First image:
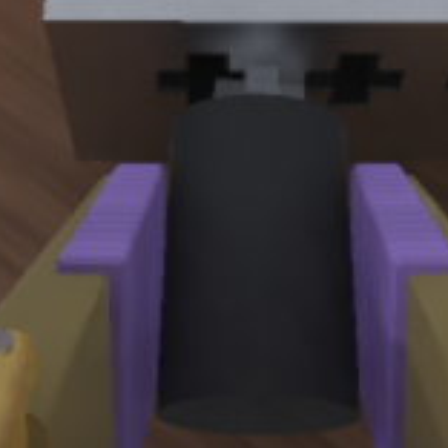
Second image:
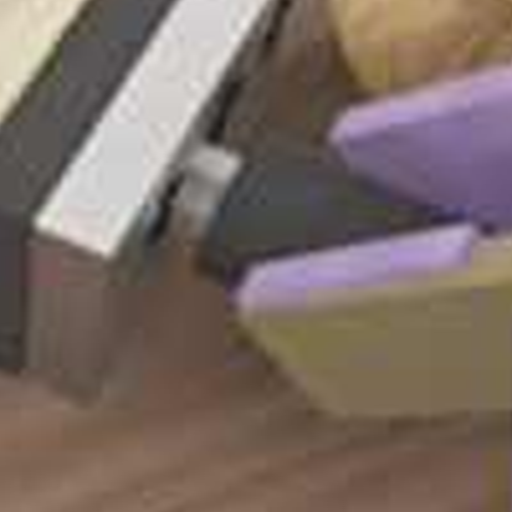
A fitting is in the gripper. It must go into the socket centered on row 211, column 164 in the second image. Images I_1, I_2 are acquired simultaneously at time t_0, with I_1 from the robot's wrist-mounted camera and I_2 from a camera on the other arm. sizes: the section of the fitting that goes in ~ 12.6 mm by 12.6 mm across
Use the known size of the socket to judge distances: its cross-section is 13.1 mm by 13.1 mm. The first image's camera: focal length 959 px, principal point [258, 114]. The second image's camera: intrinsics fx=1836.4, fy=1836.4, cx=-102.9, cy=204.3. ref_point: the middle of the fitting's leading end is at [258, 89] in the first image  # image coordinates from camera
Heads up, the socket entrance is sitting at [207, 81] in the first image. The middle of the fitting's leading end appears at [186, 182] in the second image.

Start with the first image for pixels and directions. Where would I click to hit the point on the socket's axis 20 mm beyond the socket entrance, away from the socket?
[207, 210]
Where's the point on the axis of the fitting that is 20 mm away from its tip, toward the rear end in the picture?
[258, 216]
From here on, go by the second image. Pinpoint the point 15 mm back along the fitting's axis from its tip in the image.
[283, 225]
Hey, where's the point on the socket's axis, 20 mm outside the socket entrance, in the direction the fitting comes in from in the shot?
[297, 266]
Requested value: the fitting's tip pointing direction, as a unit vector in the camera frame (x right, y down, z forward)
[-0.86, -0.40, 0.32]
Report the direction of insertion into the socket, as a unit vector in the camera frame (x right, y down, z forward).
[-0.87, -0.38, 0.31]
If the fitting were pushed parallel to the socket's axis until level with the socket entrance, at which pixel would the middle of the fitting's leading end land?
[184, 182]
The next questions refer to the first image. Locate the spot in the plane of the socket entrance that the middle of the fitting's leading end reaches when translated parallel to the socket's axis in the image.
[258, 87]
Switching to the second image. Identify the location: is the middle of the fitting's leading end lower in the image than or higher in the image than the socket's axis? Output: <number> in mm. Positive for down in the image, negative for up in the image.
-4.9
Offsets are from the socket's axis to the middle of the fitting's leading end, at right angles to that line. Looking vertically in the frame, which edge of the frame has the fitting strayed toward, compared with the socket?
The top edge
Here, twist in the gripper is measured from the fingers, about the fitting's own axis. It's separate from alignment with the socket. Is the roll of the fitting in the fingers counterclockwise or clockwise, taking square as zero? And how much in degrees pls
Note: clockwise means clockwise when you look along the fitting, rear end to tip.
5.3° clockwise
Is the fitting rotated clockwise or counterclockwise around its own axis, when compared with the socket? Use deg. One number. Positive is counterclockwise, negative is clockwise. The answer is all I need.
-2.5
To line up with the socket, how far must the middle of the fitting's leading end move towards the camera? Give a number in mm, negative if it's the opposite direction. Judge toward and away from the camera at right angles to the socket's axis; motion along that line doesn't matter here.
5.6
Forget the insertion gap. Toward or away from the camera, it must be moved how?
Toward the camera
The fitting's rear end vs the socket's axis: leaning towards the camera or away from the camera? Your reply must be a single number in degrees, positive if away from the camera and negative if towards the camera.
-1.1
